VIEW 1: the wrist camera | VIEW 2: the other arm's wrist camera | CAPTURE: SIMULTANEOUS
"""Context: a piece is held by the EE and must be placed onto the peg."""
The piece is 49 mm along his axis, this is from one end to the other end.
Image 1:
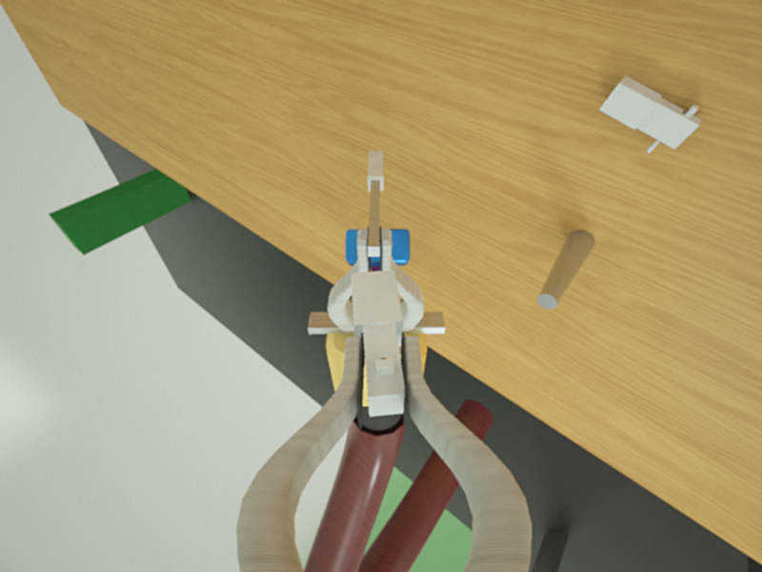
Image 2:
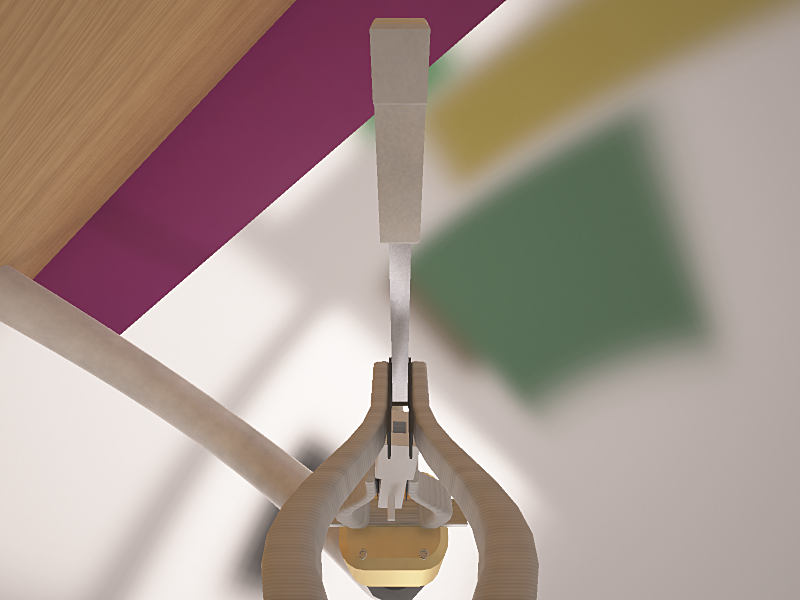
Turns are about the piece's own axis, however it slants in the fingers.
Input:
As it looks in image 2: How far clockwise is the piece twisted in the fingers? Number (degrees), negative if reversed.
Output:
0
